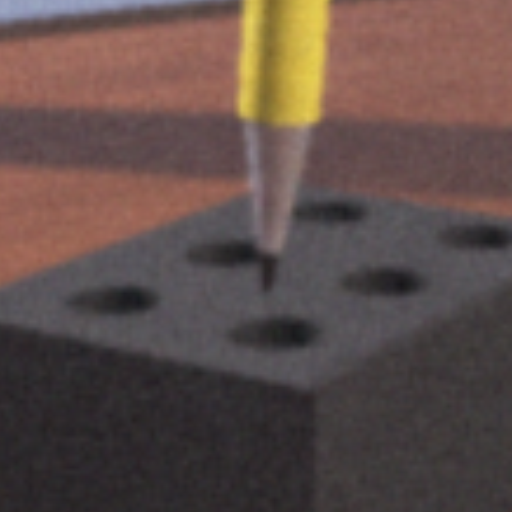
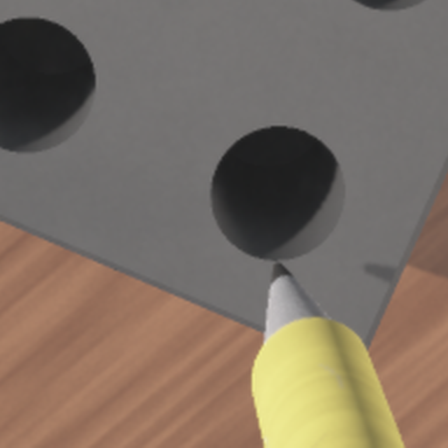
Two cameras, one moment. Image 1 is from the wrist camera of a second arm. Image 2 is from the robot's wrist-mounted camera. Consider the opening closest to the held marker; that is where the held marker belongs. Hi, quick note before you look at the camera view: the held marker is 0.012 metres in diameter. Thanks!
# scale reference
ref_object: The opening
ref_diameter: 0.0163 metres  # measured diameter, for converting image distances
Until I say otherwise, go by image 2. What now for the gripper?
Tilt the held marker's rear end 4.6° left, pivoting on its leading end. Move the held marker 5.6 mm toward the camera. Then guide it straight in.
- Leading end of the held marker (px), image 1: (267, 293)
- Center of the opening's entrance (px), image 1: (275, 333)
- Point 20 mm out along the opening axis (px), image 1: (274, 212)
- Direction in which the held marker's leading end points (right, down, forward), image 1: [-0.06, 0.92, 0.38]
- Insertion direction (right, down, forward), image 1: [0.02, 0.93, 0.36]
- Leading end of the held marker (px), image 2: (278, 267)
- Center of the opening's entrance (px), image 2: (277, 193)
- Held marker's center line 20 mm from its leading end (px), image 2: (300, 341)
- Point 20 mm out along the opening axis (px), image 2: (284, 256)
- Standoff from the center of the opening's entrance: 8.5 mm
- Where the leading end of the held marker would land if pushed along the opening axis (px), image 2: (275, 240)
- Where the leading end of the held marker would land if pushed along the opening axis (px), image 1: (267, 344)
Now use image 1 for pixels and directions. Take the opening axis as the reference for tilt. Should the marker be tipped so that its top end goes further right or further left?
left
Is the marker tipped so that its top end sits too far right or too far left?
right
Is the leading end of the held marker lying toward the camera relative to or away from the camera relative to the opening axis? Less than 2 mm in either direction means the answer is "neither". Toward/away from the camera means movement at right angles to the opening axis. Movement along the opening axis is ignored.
Toward
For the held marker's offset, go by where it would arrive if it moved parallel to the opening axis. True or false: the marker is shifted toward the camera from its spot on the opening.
True
